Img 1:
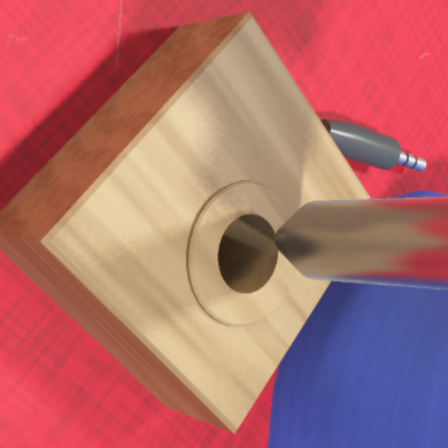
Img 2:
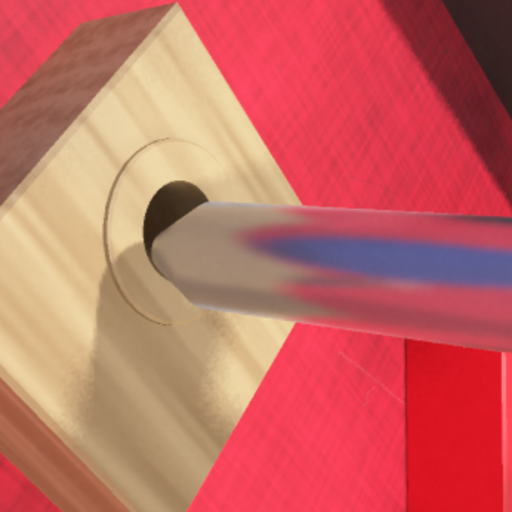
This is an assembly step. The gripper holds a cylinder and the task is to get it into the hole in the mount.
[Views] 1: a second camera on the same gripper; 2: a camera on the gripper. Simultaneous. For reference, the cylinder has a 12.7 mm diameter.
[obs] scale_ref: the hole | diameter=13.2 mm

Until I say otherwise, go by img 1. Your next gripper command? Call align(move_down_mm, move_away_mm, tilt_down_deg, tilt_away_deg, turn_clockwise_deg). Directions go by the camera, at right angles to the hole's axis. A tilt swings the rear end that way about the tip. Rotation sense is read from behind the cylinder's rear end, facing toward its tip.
align(3.1, -5.1, 3, 2, 0)
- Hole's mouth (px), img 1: (249, 253)
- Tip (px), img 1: (285, 239)
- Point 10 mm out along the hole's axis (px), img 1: (290, 259)
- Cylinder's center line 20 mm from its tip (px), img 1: (374, 241)
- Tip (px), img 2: (165, 250)
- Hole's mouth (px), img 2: (181, 231)
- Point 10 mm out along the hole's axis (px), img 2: (238, 231)
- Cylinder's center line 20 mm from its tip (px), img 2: (296, 263)
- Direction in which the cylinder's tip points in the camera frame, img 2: [-0.78, -0.05, 0.63]
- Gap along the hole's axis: 2.9 mm
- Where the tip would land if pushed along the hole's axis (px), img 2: (149, 250)
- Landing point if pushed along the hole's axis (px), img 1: (273, 238)
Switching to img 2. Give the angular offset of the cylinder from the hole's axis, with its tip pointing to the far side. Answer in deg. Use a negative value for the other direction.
-2
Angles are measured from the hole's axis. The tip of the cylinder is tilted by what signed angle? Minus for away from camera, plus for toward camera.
+2°
